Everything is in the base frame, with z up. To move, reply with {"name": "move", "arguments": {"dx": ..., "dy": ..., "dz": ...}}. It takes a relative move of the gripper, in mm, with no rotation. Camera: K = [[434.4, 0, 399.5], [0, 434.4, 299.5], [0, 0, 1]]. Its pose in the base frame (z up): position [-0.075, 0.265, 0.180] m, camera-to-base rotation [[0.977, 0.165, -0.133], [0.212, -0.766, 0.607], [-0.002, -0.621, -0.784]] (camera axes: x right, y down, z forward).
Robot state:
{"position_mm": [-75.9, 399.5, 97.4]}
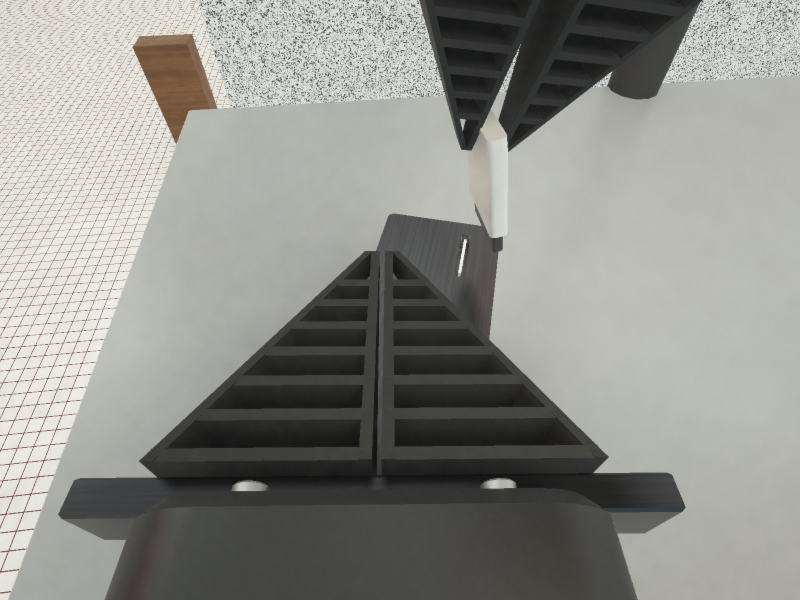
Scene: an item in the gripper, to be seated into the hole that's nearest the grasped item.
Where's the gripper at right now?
[-75.9, 399.5, 97.4]
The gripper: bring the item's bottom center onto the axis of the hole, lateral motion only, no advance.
{"name": "move", "arguments": {"dx": -8.6, "dy": 7.6, "dz": 0.0}}
